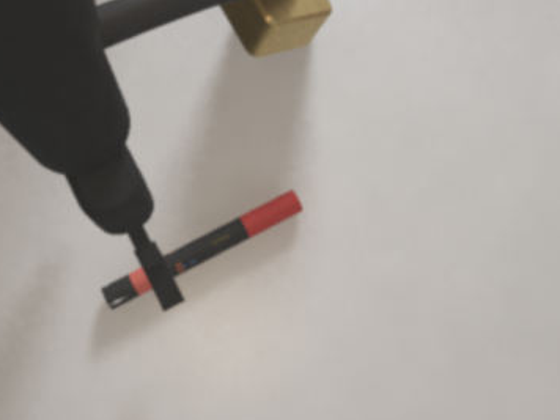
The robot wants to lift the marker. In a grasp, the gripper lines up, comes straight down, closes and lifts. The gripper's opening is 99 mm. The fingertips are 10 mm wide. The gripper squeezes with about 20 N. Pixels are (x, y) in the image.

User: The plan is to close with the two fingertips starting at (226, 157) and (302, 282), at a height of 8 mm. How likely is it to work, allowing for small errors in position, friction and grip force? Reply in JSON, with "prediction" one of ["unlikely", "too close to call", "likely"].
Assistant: {"prediction": "likely"}
